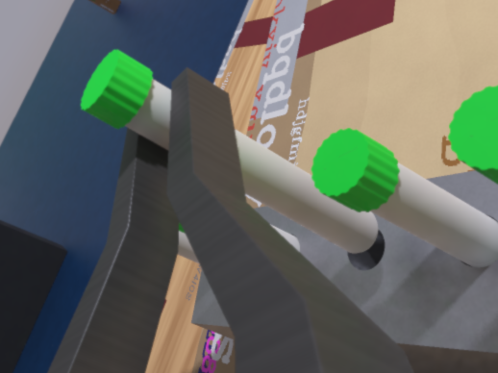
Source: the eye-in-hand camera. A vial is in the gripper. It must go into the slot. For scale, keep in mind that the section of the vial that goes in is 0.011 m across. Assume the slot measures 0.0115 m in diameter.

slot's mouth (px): (365,247)
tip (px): (360,232)
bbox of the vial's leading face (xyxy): [343, 212, 378, 252]
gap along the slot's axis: 10.4 mm
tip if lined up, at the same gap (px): (336,232)
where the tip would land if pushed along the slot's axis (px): (390,247)

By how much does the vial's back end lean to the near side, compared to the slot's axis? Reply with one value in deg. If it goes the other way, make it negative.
-1

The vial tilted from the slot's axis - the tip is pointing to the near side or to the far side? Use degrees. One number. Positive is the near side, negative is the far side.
1

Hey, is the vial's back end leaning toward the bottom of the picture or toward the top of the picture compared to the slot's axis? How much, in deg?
up, 2°

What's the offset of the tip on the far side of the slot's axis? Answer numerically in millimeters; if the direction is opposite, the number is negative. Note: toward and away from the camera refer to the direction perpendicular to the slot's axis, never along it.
-6.8

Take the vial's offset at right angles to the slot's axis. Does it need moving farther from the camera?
Yes.
